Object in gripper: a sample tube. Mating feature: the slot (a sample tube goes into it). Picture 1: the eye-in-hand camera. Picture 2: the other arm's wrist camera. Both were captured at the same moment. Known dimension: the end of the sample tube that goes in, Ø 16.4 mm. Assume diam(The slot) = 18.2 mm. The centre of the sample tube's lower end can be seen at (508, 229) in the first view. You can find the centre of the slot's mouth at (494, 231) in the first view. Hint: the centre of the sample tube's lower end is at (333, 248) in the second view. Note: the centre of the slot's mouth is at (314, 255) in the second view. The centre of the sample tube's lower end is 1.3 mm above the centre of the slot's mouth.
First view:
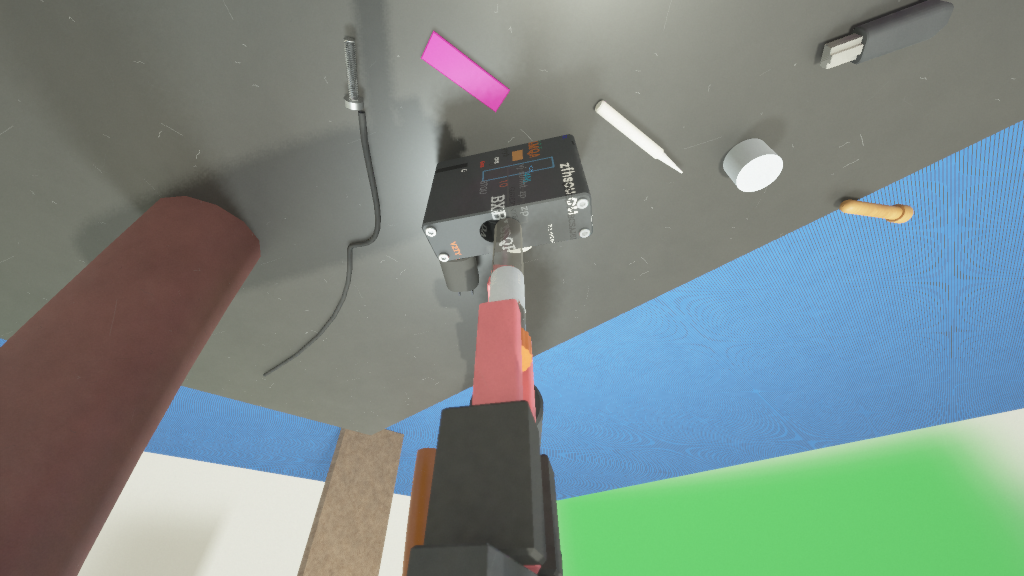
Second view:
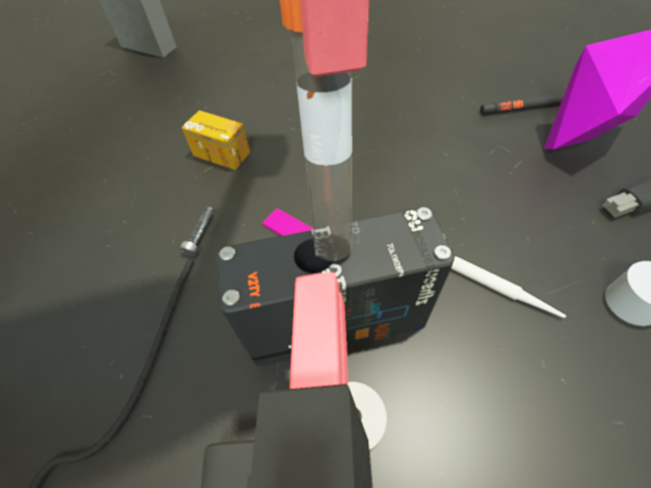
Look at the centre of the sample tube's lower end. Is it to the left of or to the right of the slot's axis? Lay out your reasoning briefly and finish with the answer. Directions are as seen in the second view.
Tip at (333, 248), slot at (314, 255)
Gap along the axis ≈ 1.3 mm
Pushed straight in, it lands at (333, 250)
Its miss has a component of 19.6 px to the right
Scale that way ≈ 2.28 px/mm
Offset = 19.6 / 2.28 = 8.6 mm
So: right
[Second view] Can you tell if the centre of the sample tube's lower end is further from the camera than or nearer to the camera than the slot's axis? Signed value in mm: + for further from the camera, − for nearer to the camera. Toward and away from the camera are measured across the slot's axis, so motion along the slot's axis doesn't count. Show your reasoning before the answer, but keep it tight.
The second view: tip at (333, 248), slot at (314, 255)
The first view: tip at (508, 229), slot at (494, 231)
Let g be the gap along the axis, d the offset away from the second view's camera, and s the offset to the right in the second view
s ≈ 8.6 mm
In the second view it looks 2.2 mm out along the axis: 0.55 g + 0.84 d - 0.04 s = 2.2
In the first view it looks -1.5 mm out along the axis: 0.64 g - 0.77 d - 0.09 s = -1.5
Solving: g = 1.4 mm, d = 2.1 mm
So: 2.1
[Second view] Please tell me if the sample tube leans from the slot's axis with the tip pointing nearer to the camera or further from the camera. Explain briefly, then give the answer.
Tip at (333, 248)
50 mm back along its center line: (327, 149)
If it were straight, that would be at (330, 164)
The difference has a component of 16.8 px further from the camera
At about 2.06 px/mm, that's 16.8 / 2.06 = 8.2 mm
Its back end leans asin(8.2 / 50) = 9° that way, so its tip points nearer to the camera
So: nearer
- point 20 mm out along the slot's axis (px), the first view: (493, 253)
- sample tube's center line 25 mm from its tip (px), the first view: (507, 252)
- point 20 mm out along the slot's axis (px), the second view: (311, 228)
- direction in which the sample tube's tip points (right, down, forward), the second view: [0.05, 0.69, 0.72]
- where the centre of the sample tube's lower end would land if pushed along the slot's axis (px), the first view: (508, 227)
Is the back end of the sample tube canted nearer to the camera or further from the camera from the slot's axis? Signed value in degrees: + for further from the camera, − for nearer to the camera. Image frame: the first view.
-9
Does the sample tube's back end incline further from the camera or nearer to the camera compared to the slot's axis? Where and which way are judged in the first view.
nearer
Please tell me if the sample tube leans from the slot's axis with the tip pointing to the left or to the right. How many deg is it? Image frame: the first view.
1 degree right
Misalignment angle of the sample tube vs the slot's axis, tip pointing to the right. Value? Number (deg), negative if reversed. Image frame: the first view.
1
